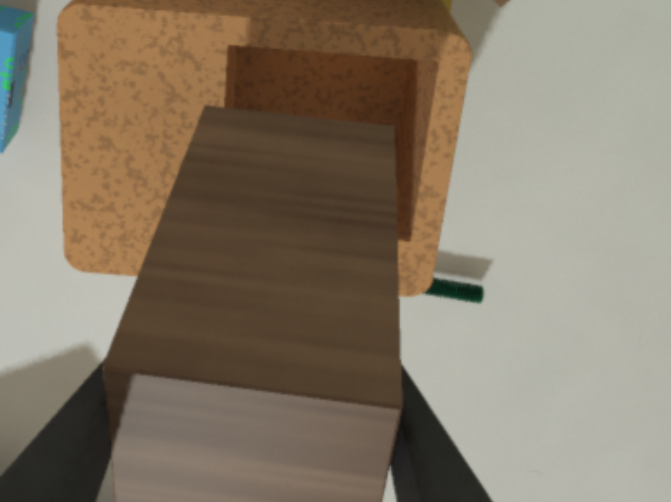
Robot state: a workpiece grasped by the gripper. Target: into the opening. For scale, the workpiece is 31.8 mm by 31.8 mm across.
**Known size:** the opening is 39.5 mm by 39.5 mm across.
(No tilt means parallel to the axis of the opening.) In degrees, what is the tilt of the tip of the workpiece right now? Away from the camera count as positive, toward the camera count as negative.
-7.9°

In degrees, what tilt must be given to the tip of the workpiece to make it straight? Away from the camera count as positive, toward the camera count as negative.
+7.9°

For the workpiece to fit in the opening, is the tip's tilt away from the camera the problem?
No

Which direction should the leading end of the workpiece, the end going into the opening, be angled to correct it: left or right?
left

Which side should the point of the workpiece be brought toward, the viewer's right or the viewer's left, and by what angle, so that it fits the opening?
The viewer's left, 5.5°

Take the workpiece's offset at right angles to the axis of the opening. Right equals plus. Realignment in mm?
6 mm

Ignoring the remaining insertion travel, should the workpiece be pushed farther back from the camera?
No.
